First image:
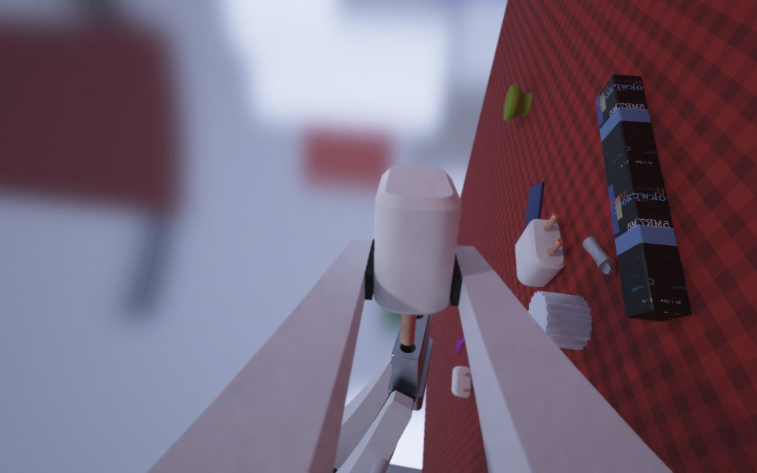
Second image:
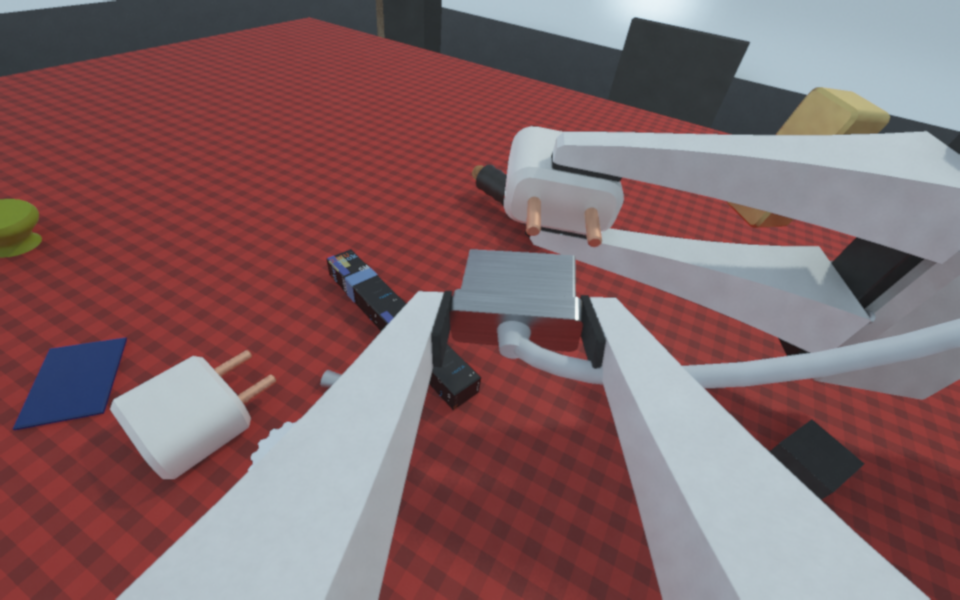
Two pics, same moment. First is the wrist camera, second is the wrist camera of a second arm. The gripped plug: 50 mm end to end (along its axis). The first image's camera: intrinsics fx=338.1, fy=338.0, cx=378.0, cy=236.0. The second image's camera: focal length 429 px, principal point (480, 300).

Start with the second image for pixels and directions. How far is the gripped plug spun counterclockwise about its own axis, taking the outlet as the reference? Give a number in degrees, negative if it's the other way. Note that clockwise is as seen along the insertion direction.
11

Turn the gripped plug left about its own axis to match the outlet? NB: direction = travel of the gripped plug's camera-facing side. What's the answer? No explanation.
yes

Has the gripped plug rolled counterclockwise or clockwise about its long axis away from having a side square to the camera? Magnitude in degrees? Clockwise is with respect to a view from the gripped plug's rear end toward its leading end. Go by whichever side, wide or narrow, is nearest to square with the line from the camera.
counterclockwise, 19°

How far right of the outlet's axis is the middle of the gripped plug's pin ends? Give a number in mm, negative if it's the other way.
11.9

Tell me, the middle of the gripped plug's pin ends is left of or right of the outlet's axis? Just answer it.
right
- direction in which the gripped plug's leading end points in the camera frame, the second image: [-0.10, 0.71, -0.69]
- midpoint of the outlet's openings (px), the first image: (412, 329)
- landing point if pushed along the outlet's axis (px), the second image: (563, 267)
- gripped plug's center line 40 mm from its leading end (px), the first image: (415, 211)
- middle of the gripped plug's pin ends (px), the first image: (407, 322)

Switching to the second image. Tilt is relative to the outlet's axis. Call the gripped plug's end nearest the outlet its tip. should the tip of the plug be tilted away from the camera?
yes

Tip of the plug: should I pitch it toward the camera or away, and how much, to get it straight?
Away, 2°
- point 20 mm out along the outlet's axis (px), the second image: (526, 221)

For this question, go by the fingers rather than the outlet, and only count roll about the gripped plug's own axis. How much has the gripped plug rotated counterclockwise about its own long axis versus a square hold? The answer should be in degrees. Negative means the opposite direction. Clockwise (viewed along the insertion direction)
0
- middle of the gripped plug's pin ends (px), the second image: (564, 236)
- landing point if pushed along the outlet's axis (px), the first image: (407, 352)
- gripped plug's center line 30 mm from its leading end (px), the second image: (561, 184)
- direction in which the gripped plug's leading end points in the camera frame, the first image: [-0.02, 0.91, 0.41]
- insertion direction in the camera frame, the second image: [-0.14, 0.74, -0.66]
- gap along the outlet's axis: 13.4 mm
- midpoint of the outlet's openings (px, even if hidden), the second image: (521, 264)
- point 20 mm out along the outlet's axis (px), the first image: (413, 286)
